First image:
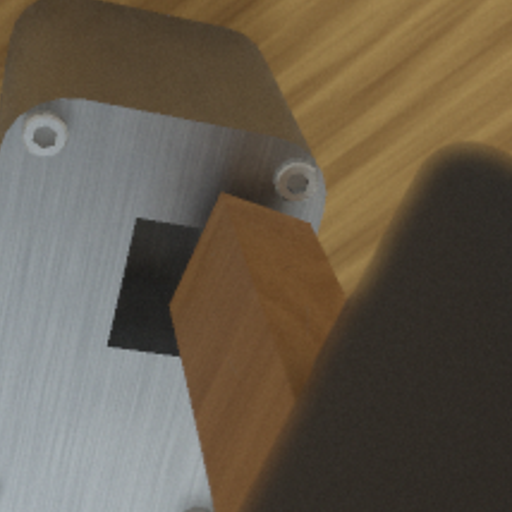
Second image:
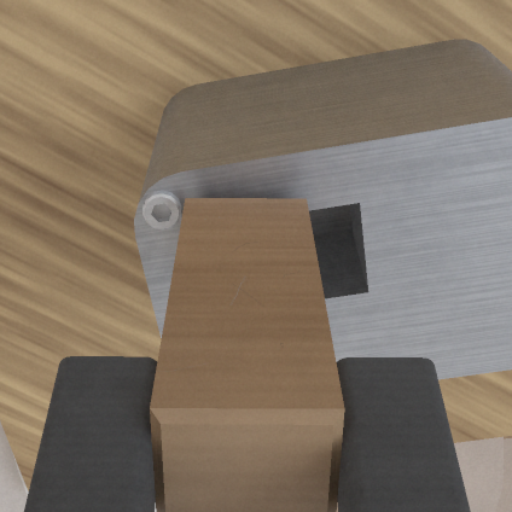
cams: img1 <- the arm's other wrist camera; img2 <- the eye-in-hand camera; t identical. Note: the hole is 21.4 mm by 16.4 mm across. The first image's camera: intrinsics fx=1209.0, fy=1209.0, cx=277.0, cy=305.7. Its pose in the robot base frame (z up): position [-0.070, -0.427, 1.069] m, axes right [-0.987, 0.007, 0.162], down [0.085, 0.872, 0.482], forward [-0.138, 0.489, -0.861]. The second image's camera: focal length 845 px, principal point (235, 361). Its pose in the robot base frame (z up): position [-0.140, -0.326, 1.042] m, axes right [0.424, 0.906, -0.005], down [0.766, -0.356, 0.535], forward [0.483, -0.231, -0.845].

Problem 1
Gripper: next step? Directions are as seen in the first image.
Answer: Twist the held object 9.7° anticlockwise, as seen from its back end. Shift the held object 9.6 mm to the left and 4.4 mm away from the viewer. Then push it straight in.
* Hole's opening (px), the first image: (176, 292)
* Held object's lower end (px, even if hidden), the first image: (238, 261)
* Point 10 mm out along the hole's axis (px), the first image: (183, 326)
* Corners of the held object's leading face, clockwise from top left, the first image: (224, 198), (298, 223), (251, 320), (178, 297)
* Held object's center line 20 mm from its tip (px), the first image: (262, 331)
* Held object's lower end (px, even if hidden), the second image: (245, 237)
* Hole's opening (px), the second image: (300, 258)
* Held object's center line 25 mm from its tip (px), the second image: (245, 309)
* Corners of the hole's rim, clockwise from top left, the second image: (228, 223), (359, 202), (368, 292), (244, 310)
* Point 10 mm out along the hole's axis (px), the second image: (304, 286)
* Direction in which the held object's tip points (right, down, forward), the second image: [0.01, -0.52, 0.86]
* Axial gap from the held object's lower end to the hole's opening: 3.3 mm
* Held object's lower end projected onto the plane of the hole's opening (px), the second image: (245, 228)
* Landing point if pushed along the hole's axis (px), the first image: (235, 250)

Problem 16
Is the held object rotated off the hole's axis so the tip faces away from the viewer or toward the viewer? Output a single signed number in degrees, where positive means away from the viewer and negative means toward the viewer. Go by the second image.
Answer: 1.3

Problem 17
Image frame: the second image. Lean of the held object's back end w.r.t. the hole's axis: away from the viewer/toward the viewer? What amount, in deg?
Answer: Toward, 1.3°
